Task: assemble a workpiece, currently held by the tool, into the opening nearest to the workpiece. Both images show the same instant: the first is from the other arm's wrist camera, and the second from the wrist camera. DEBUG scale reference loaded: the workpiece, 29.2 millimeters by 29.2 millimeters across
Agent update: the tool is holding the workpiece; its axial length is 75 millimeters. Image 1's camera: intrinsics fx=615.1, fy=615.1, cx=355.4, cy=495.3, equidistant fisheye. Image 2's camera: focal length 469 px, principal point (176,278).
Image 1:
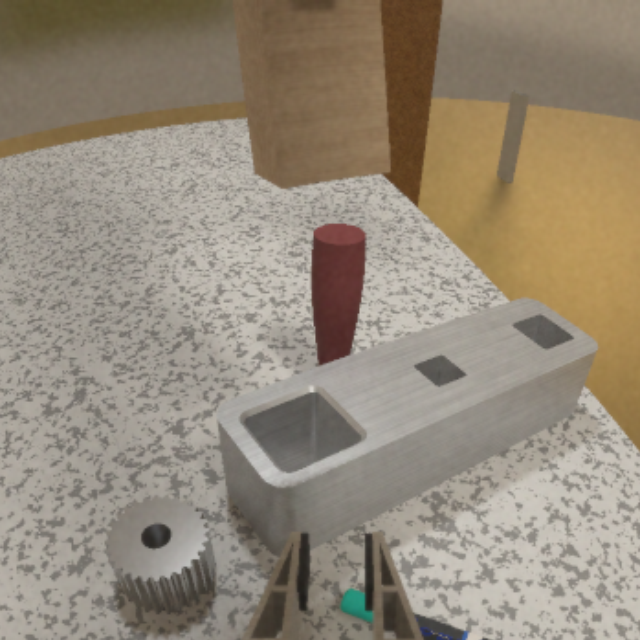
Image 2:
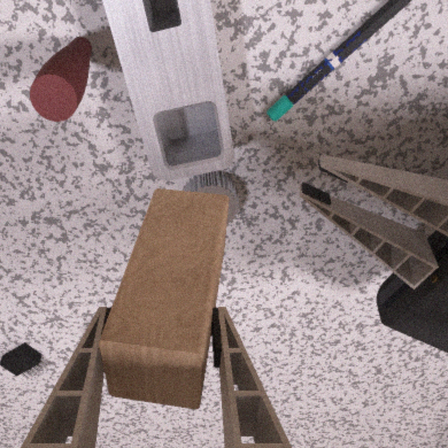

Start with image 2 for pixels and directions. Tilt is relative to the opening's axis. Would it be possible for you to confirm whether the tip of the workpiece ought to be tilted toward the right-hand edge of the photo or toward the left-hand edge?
It ought to be tilted toward the left-hand edge.
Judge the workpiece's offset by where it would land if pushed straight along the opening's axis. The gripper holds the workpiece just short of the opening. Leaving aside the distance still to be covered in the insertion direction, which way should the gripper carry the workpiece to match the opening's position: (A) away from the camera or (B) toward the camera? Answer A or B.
A
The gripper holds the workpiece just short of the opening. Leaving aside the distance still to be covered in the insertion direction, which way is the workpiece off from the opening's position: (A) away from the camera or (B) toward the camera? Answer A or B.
B
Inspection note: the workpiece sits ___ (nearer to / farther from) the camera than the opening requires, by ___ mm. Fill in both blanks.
Nearer to, 4.4 mm
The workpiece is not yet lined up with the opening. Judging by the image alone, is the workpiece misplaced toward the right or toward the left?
Toward the left
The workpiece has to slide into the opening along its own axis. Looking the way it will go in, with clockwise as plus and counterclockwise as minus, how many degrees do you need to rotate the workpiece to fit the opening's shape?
-12.7°
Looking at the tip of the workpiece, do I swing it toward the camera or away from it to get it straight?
Away
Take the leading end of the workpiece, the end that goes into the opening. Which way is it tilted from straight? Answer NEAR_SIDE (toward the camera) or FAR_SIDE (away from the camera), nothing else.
NEAR_SIDE
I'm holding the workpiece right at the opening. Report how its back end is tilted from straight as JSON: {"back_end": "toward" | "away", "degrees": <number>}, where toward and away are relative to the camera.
{"back_end": "away", "degrees": 3.6}
